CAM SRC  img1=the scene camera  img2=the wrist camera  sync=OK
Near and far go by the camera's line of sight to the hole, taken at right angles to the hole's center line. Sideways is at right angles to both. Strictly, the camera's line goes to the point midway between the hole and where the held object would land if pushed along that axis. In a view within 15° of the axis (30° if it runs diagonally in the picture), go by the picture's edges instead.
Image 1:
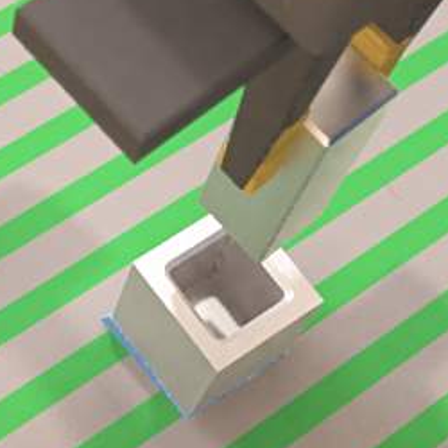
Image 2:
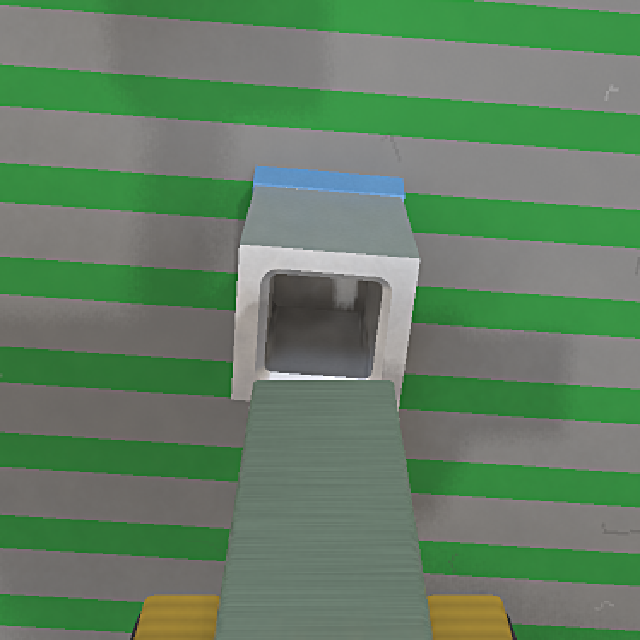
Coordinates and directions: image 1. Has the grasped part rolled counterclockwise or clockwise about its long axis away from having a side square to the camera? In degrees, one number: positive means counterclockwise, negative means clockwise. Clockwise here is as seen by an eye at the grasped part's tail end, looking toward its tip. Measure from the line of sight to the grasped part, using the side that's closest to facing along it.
-21
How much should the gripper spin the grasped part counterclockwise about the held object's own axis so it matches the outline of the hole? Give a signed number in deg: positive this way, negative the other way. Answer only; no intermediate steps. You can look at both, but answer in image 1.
-5
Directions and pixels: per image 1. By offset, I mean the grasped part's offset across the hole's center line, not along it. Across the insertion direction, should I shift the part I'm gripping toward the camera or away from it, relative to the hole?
I should shift it toward the camera.
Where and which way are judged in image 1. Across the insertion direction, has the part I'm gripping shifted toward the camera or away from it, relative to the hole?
It has shifted away from the camera.
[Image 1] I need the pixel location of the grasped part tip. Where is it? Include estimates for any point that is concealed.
(258, 208)
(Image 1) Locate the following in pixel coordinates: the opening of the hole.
(228, 281)
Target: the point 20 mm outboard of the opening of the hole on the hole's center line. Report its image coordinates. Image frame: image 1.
(250, 243)
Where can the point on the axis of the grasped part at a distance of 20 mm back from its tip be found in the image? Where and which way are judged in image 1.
(284, 161)
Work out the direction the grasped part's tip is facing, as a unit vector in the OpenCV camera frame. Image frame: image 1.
[-0.10, 0.45, 0.89]
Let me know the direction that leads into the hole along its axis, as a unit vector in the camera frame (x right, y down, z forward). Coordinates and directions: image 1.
[-0.10, 0.45, 0.89]
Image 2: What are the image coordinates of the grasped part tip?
(323, 434)
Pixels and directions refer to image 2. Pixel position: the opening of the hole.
(322, 331)
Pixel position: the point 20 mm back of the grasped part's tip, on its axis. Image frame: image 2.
(323, 546)
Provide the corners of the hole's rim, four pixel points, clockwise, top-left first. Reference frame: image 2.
(269, 276), (384, 285), (371, 384), (263, 376)
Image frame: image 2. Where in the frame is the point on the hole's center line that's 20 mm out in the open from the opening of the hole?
(322, 397)
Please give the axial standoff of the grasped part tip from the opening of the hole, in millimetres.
32.3
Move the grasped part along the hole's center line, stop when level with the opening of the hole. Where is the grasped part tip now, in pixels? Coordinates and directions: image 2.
(323, 320)
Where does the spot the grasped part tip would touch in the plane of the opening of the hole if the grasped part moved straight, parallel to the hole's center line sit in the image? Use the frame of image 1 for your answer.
(222, 273)
